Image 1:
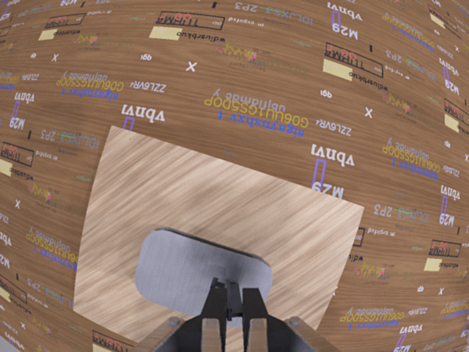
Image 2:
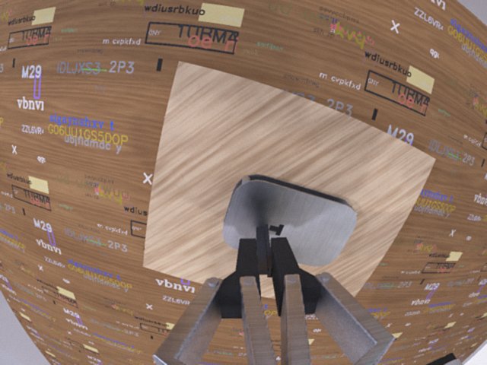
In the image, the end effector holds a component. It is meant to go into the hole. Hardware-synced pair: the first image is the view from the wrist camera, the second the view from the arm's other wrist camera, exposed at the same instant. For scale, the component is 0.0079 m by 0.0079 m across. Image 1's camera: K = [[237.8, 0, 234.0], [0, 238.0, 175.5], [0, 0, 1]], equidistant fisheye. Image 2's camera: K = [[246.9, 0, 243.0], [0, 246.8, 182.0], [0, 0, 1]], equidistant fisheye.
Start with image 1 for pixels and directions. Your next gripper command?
Tilt the component's rear end 3° to the far side, pivoting on its tip. Twist it 18° clockwise, as seen from its rear end. Shift the component 9.4 mm left. Then guide it straight in.
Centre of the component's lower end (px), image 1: (232, 285)
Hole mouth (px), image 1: (218, 284)
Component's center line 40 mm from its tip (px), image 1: (235, 314)
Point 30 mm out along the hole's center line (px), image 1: (215, 306)
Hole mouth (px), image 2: (275, 229)
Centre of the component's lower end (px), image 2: (261, 228)
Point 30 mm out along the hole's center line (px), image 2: (281, 258)
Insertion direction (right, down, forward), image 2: [0.01, -0.38, 0.92]
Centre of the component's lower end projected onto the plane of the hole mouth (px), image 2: (261, 228)
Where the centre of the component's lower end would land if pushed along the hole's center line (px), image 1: (232, 285)
